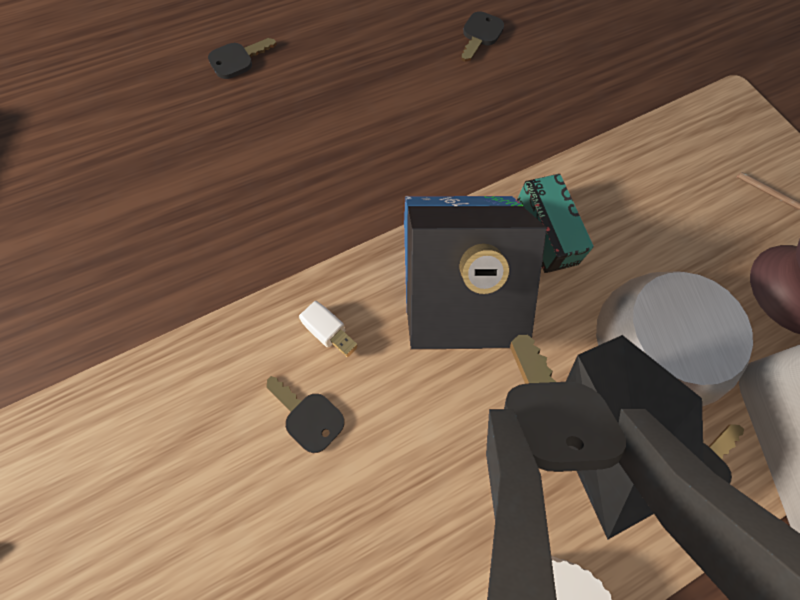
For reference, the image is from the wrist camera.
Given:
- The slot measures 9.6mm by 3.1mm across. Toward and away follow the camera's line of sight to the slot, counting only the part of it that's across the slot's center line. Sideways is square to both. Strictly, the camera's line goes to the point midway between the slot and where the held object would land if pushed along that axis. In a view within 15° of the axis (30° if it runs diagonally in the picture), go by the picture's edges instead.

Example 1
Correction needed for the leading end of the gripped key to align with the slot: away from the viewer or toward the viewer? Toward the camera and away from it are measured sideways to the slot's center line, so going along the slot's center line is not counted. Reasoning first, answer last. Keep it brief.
Tip at [522, 338], slot at [485, 272]
Gap along the axis ≈ 62.7 mm
Pushed straight in, it lands at [483, 266]
Its miss has a component of 5.9 px toward the viewer
Scale that way ≈ 2.18 px/mm
Offset = 5.9 / 2.18 = 2.7 mm
So: away
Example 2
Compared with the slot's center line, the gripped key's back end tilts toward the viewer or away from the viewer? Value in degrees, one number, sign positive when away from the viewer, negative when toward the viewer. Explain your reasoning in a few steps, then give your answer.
If it were straight, the gripped key would be seen about 32° from end-on
It's seen about 42° from end-on
Its back end leans 42 - 32 = 10° away from the viewer, so its tip points toward the viewer
So: 10
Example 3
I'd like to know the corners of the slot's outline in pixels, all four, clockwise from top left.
[474, 269], [497, 268], [496, 275], [474, 276]
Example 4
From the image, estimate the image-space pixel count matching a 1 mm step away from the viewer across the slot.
2.2
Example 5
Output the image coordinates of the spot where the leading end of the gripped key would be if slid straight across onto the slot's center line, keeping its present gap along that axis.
[524, 345]
